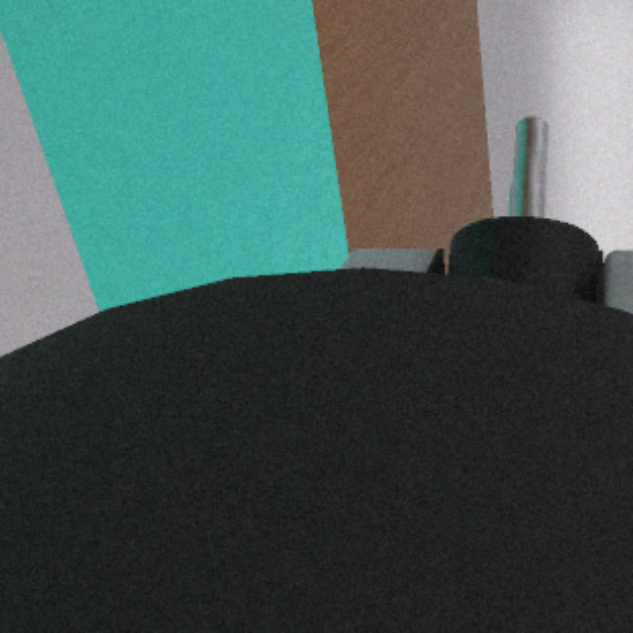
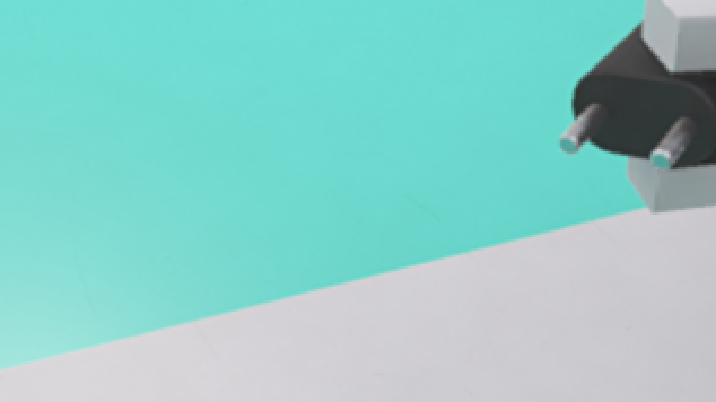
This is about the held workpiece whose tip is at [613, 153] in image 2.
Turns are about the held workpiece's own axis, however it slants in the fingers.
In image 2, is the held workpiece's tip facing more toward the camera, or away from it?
toward
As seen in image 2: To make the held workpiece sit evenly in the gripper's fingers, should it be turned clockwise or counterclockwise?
clockwise
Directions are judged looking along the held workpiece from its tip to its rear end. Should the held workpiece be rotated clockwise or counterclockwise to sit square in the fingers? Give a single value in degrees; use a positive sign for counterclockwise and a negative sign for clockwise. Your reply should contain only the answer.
-8
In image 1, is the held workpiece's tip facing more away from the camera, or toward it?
away
